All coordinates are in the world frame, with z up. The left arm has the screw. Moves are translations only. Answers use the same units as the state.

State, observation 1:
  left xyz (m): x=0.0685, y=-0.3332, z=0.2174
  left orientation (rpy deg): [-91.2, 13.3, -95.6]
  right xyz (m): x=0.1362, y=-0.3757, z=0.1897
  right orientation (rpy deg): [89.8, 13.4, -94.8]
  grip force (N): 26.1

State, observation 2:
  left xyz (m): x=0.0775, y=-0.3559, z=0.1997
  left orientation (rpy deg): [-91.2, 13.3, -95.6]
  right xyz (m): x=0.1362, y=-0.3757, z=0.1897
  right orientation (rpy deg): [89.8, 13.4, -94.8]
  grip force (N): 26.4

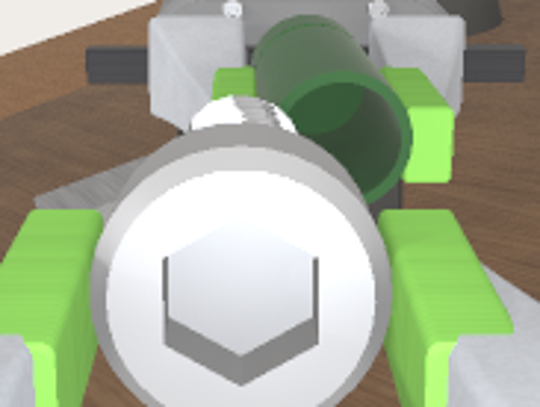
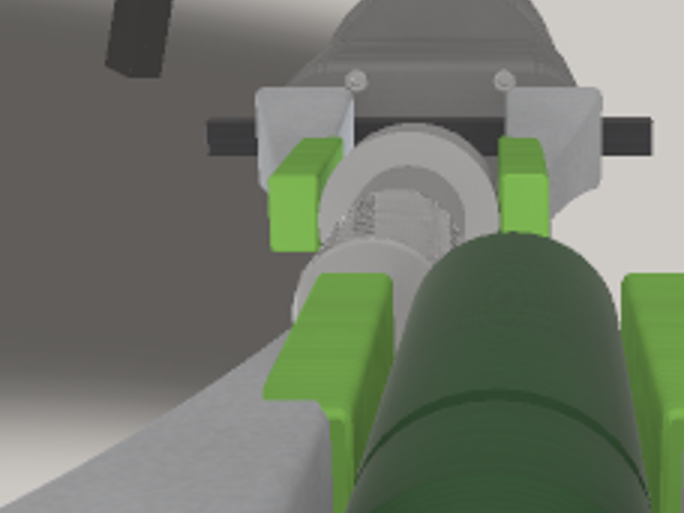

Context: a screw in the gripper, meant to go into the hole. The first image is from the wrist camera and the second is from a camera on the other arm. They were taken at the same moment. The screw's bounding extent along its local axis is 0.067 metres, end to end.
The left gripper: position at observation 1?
x=0.0685, y=-0.3332, z=0.2174
